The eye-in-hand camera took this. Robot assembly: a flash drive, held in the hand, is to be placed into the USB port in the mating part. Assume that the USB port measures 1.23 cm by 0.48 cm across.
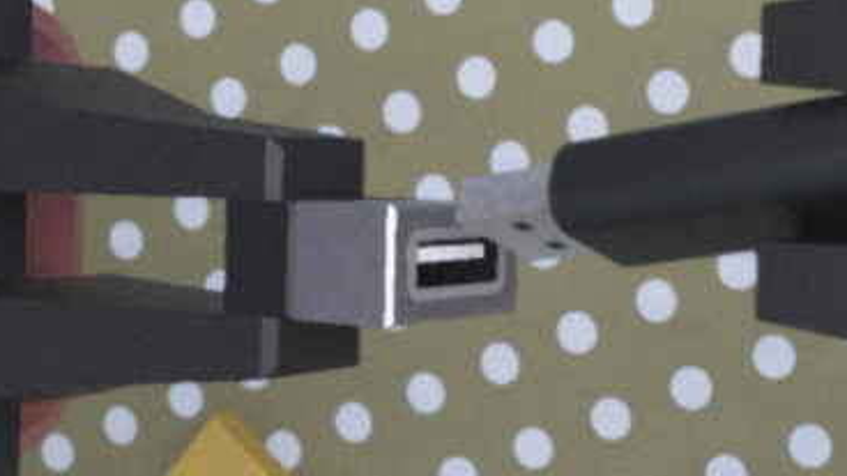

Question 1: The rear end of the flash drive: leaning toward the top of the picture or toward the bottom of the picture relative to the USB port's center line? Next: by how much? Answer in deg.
9 deg up
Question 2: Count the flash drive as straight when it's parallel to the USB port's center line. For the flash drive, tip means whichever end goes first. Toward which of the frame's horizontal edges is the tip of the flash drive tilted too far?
Toward the bottom edge
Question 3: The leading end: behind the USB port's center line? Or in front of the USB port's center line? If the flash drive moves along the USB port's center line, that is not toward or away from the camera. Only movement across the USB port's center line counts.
In front
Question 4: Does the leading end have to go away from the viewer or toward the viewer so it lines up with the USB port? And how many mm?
3.2 mm away
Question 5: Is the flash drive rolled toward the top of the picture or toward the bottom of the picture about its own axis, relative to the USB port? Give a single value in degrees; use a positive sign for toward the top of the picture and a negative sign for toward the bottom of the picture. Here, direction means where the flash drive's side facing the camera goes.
22
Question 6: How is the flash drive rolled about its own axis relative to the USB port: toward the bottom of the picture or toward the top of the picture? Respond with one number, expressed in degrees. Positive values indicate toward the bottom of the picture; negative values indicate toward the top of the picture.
-22
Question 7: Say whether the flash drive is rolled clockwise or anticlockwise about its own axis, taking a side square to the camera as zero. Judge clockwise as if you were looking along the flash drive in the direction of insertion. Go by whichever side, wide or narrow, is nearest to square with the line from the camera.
Clockwise
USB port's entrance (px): (458, 261)
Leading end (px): (497, 221)
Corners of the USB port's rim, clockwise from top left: (416, 240), (498, 236), (497, 281), (415, 289)
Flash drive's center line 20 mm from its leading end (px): (666, 195)
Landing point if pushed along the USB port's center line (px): (440, 218)
